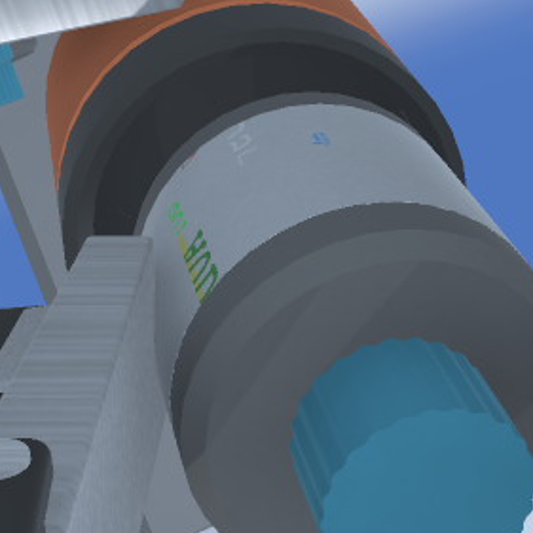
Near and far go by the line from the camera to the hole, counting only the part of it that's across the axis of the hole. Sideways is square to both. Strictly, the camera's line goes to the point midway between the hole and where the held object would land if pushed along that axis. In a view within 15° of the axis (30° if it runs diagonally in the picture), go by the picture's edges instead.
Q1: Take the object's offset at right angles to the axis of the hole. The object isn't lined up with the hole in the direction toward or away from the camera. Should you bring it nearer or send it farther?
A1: Nearer

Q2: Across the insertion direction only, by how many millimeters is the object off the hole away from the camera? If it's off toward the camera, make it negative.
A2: +1.9 mm

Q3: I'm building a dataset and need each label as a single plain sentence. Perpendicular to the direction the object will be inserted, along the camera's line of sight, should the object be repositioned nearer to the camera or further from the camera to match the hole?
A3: It should be repositioned nearer to the camera.

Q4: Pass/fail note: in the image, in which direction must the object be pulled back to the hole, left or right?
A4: Left

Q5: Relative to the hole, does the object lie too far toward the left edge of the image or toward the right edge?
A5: It lies too far toward the right edge.

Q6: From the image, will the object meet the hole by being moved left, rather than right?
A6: Yes
